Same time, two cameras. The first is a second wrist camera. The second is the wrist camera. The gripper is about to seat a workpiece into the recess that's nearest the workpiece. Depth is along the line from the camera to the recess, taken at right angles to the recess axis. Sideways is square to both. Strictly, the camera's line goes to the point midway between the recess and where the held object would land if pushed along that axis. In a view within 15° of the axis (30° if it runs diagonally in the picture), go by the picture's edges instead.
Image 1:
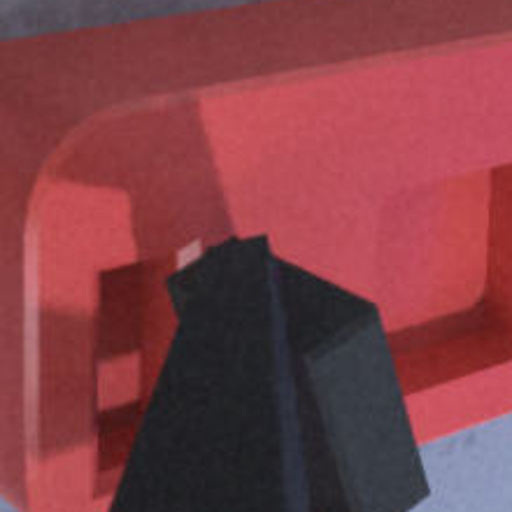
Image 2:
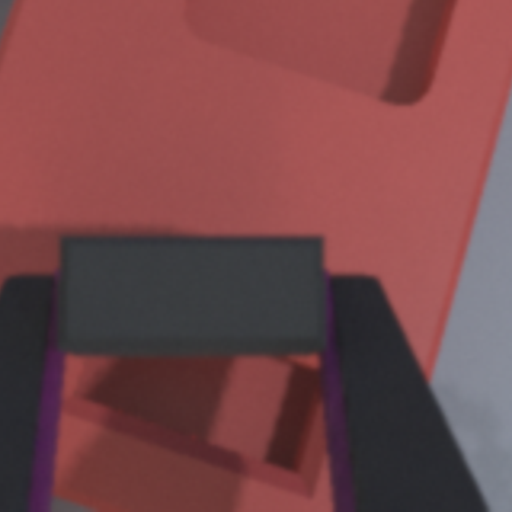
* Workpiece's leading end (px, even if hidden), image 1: (223, 342)
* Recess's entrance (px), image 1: (146, 368)
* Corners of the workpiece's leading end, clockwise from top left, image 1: (168, 279), (224, 243), (274, 403), (221, 440)
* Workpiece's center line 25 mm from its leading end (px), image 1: (365, 424)
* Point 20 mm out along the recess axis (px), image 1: (251, 441)
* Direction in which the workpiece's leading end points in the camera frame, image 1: [-0.58, -0.11, 0.80]
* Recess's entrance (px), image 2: (202, 383)
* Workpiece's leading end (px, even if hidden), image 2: (192, 305)
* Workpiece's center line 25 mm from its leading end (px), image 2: (192, 292)
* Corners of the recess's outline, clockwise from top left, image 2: (106, 294), (330, 371), (300, 474), (72, 395)
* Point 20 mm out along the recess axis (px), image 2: (212, 382)
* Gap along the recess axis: 5.4 mm
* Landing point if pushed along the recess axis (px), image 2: (189, 308)
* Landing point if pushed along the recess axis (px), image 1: (195, 325)
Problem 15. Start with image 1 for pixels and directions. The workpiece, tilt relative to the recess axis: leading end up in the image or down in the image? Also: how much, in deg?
Down, 2 degrees
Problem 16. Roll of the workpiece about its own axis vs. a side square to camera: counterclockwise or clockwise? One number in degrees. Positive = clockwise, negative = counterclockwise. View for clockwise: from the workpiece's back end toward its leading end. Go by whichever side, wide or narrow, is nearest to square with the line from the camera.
35
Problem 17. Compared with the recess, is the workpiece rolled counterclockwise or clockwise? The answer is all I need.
Counterclockwise
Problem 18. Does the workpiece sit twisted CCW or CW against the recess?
It sits twisted 18° CCW.
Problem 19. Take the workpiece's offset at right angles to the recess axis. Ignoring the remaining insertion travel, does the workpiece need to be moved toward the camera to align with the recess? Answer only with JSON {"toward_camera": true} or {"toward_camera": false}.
{"toward_camera": true}
